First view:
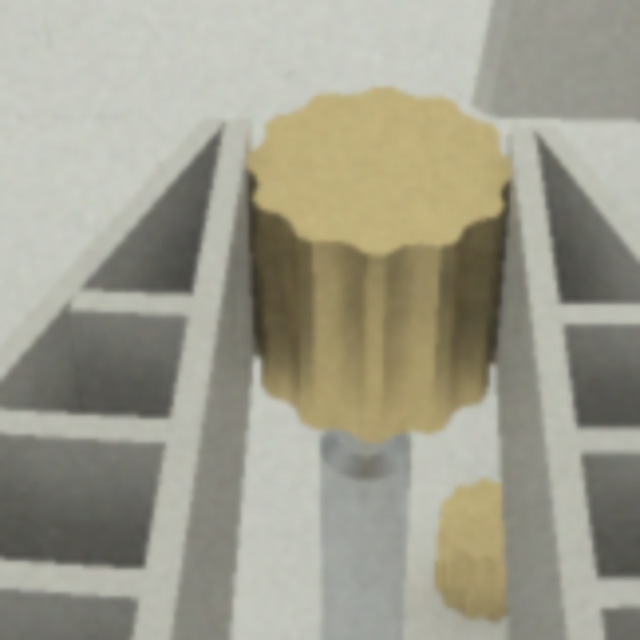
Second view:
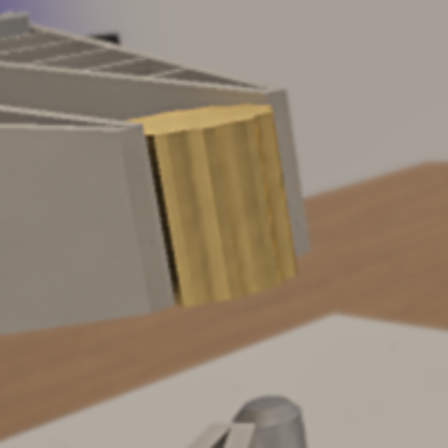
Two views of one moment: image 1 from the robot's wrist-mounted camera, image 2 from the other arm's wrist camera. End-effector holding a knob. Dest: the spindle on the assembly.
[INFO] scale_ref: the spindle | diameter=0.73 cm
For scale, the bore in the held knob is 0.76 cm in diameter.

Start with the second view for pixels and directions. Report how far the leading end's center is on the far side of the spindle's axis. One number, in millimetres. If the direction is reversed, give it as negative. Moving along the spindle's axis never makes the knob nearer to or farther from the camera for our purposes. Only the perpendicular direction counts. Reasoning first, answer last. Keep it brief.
The second view: leading end at (214,282), spindle at (264,402)
The first view: leading end at (376,351), spindle at (365,434)
Let g be the gap along the axis, d the offset away from the second view's camera, and s the offset to the right in the second view
s ≈ -3.1 mm
In the second view it looks 13.0 mm out along the axis: 0.95 g + 0.31 d = 13.0
In the first view it looks 5.9 mm out along the axis: 0.67 g - 0.53 d + 0.52 s = 5.9
Solving: g = 13.0 mm, d = 2.2 mm
So: 2.2
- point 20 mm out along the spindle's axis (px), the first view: (368,243)
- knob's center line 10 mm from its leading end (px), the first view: (378,246)
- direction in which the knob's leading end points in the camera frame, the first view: [-0.03, 0.86, 0.50]
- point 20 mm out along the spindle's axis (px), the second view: (234,215)
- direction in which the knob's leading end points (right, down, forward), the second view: [0.11, 0.96, 0.25]
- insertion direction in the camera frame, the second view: [0.11, 0.96, 0.25]
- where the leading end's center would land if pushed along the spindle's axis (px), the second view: (234,401)
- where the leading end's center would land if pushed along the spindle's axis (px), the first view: (374,470)
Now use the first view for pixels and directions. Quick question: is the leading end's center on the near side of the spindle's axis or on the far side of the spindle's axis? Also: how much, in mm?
near side, 3.7 mm
